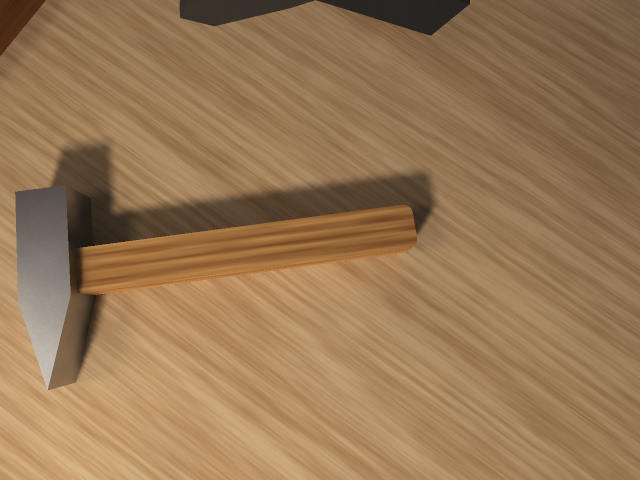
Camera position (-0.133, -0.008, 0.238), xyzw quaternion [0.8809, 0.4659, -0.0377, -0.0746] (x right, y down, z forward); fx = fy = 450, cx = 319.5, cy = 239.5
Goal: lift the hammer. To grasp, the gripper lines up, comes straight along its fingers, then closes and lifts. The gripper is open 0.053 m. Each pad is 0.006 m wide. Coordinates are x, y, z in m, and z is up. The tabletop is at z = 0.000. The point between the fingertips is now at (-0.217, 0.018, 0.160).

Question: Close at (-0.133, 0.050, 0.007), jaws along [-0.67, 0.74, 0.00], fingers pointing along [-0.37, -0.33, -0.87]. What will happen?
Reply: A finger catches its edge, and pushes it aside.
